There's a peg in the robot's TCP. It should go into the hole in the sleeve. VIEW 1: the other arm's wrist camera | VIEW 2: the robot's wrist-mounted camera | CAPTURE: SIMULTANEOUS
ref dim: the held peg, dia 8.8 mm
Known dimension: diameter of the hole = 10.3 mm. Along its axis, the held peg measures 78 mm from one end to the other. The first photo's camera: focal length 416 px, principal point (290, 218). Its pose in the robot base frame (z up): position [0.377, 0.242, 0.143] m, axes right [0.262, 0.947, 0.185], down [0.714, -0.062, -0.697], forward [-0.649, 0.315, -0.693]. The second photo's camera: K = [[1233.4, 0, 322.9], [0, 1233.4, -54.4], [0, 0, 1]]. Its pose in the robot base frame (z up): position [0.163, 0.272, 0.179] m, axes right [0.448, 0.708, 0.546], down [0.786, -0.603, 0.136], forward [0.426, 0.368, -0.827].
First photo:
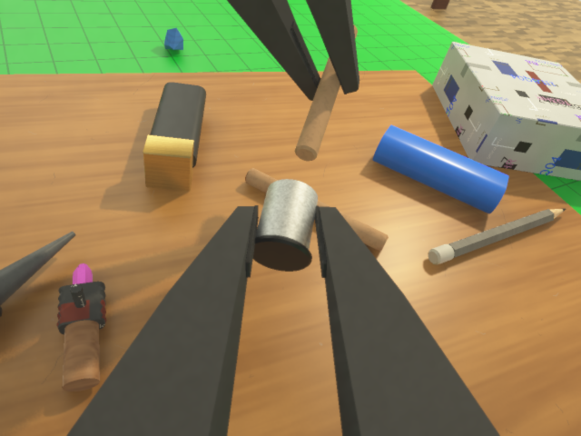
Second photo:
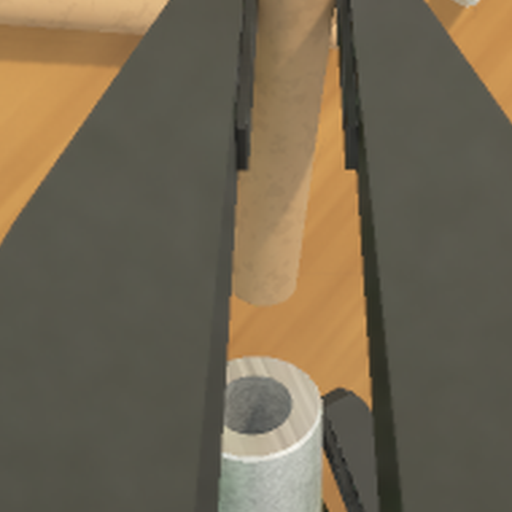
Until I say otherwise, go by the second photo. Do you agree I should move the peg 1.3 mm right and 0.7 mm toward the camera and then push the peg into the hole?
No. That move goes the wrong way. Swing the peg's tail end 6° left, pivoting on its leading end. Move the peg 1.3 mm left and 0.7 mm toward the camera. Then guide it straight in.
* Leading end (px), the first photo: (305, 155)
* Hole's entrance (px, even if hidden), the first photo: (292, 194)
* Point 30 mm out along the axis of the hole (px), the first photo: (306, 133)
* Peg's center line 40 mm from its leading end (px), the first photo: (329, 84)
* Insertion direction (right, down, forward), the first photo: [-0.18, 0.83, -0.54]
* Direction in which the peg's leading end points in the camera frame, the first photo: [-0.28, 0.83, -0.49]
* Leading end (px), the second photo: (260, 287)
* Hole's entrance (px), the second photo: (253, 404)
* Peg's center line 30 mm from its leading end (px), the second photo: (285, 85)
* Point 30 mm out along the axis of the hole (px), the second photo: (249, 221)
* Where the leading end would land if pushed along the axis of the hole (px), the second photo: (263, 400)
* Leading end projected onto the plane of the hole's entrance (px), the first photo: (296, 195)
